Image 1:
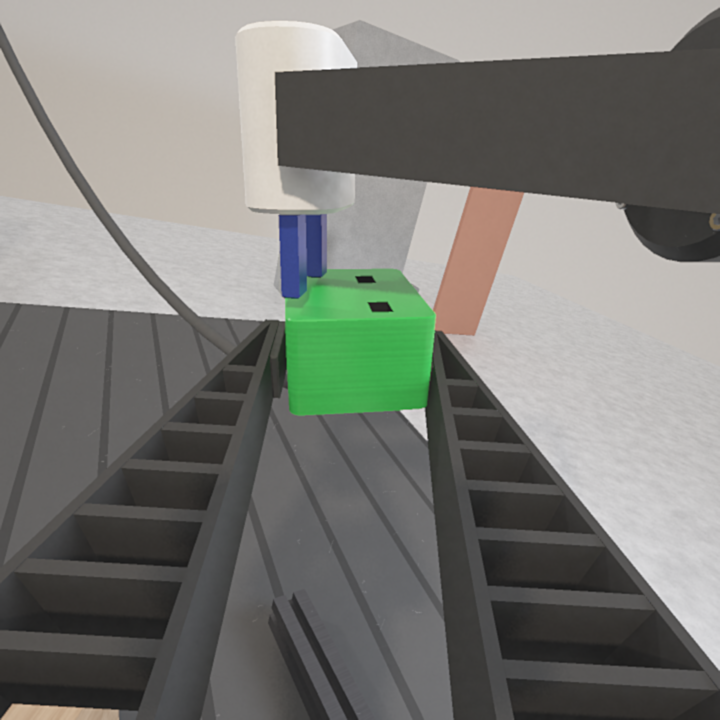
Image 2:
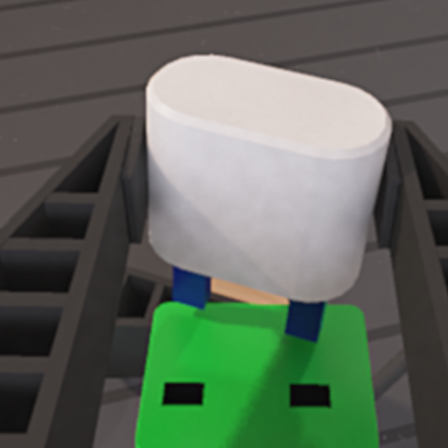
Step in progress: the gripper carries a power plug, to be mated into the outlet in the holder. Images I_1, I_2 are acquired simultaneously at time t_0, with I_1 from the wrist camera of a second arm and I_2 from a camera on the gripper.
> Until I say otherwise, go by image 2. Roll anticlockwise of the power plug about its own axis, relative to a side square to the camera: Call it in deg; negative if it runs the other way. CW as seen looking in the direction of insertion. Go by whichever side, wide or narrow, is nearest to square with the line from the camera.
-13

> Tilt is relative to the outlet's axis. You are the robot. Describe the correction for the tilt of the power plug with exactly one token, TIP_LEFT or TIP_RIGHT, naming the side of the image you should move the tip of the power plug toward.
TIP_RIGHT

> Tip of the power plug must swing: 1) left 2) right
2

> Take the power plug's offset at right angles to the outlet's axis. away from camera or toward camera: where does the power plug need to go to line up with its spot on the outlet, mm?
toward camera, 16 mm

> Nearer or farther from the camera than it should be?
farther

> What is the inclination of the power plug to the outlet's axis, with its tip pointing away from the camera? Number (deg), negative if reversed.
0

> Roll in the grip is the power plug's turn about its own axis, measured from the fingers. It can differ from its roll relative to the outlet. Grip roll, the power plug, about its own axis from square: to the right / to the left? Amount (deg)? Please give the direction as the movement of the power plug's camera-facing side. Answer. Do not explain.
16° left

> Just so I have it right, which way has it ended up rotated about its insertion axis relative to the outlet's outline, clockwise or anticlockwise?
Clockwise

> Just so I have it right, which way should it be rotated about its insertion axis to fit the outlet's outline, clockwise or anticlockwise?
Anticlockwise
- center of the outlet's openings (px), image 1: (372, 292)
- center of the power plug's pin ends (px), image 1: (306, 284)
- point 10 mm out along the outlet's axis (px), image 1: (373, 251)
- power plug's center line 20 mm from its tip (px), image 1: (305, 196)
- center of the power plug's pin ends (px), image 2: (246, 315)
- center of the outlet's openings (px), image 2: (246, 394)
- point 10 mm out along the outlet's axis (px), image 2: (246, 358)
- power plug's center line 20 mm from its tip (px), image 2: (254, 238)
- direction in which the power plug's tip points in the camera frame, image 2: [-0.08, 0.78, 0.62]
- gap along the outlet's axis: 0.2 cm
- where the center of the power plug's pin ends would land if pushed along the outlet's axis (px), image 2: (246, 323)
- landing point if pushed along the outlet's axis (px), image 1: (307, 293)
